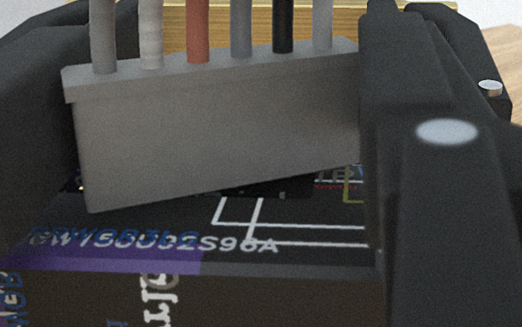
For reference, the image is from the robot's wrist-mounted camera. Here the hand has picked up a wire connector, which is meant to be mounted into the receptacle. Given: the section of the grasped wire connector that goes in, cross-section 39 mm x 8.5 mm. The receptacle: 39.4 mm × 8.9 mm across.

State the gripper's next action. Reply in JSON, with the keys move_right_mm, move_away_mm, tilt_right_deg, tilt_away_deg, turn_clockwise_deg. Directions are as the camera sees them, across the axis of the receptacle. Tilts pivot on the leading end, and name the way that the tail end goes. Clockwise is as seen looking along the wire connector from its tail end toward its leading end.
{"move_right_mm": -6.7, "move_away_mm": 2.6, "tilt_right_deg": 0, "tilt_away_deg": 0, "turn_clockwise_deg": 27}

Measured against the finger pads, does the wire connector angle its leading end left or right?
Left

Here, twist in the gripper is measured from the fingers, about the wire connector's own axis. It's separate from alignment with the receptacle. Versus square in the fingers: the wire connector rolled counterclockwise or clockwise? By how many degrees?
Counterclockwise, 25°
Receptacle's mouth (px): [180, 181]
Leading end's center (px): [226, 175]
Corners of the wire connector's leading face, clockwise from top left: [82, 188], [338, 143], [361, 164], [88, 216]
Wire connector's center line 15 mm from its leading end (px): [221, 76]
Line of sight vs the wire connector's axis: 64°
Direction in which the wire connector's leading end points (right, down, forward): [0.00, 0.94, 0.34]
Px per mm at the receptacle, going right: 7.0
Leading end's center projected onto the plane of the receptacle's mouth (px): [227, 185]
